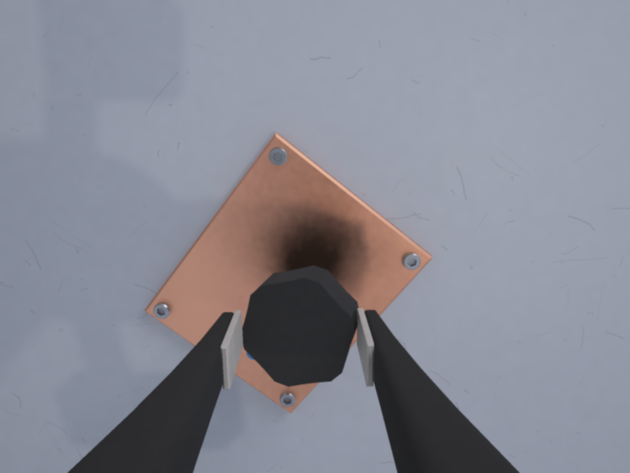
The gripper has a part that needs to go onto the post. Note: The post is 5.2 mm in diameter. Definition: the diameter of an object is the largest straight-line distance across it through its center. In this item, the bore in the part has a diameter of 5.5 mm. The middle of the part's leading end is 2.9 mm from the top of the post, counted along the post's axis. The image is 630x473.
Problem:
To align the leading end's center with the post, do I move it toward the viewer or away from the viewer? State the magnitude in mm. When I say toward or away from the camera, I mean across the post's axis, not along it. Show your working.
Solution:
Leading end at (306, 317), post at (253, 354)
Gap along the axis ≈ 2.9 mm
Pushed straight on, it lands at (306, 313)
Its miss has a component of 52.4 px toward the viewer
Scale that way ≈ 2.73 px/mm
Offset = 52.4 / 2.73 = 19.2 mm
=> 19.2 mm away
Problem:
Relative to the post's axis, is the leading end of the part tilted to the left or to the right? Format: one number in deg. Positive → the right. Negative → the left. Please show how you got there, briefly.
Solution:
Leading end at (306, 317)
10 mm back along its center line: (298, 329)
If it were straight, that would be at (304, 331)
The difference has a component of 5.7 px to the left
At about 3.32 px/mm, that's 5.7 / 3.32 = 1.7 mm
Its tail end leans asin(1.7 / 10) = 10° that way, so its leading end points to the right
=> 10
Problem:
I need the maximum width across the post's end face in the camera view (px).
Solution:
12
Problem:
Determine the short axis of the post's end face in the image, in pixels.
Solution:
11
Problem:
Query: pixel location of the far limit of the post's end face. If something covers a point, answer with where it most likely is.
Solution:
(252, 359)
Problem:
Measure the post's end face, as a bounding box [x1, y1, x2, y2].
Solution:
[247, 348, 259, 359]
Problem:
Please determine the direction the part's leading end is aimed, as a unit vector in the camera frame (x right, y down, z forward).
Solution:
[0.21, -0.21, 0.95]
